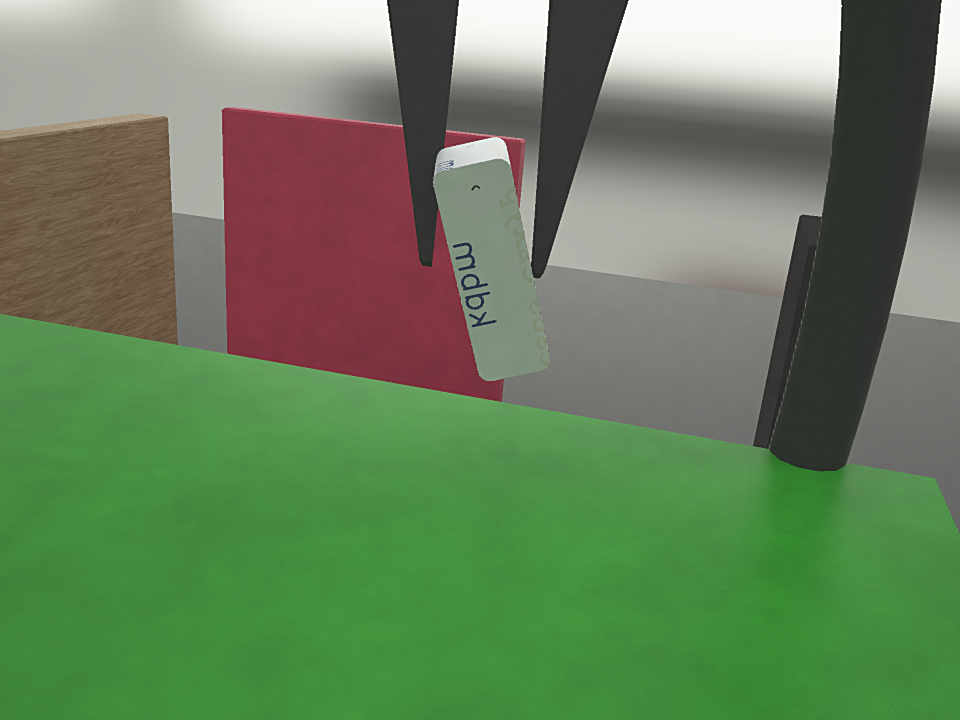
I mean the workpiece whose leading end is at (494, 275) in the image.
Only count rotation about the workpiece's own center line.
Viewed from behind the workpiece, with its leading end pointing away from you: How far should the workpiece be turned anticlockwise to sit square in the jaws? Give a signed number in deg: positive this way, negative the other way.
19

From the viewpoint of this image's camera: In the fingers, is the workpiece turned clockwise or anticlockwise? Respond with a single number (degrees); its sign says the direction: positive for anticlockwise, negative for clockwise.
19
